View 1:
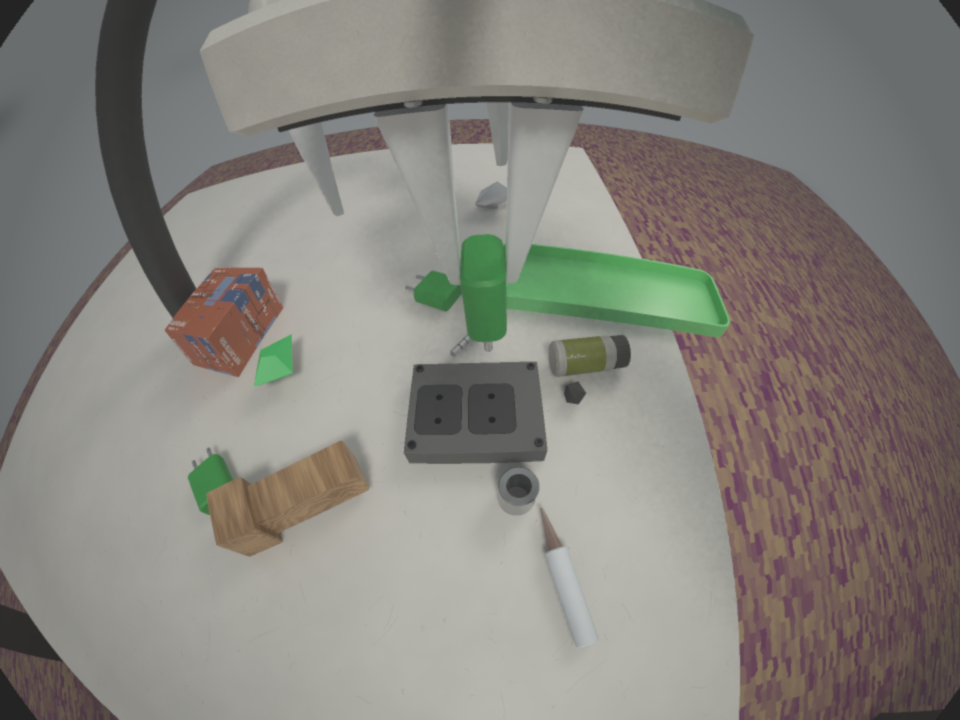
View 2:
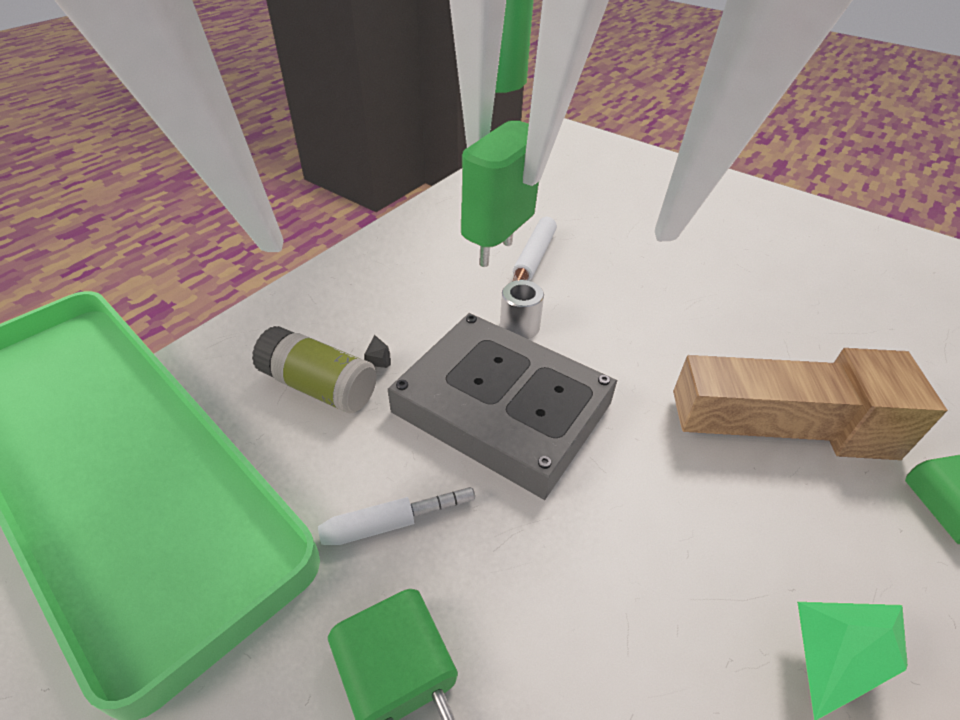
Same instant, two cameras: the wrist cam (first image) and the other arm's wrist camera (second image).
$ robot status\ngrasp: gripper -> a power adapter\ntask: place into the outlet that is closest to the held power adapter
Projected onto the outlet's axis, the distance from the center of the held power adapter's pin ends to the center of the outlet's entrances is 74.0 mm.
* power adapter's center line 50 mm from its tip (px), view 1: (482,257)
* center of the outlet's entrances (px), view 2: (488,370)
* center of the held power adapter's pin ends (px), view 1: (488,335)
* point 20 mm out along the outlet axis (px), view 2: (489,342)
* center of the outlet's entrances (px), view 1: (491,407)
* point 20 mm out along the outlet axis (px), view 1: (491,392)
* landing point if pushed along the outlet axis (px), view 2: (490,372)
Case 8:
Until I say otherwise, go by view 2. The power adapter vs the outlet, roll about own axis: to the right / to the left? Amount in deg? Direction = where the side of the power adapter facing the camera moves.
0 deg
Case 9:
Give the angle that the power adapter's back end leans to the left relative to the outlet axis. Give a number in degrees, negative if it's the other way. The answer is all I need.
-2
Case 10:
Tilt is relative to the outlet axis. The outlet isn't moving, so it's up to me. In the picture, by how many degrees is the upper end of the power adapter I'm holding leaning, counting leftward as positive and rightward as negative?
-2°
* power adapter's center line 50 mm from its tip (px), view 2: (505,143)
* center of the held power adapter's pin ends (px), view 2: (495,254)
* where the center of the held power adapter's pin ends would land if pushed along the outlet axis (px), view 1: (489,407)
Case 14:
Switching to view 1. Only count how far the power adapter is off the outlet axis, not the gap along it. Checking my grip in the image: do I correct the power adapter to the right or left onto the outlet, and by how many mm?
Right, 1 mm
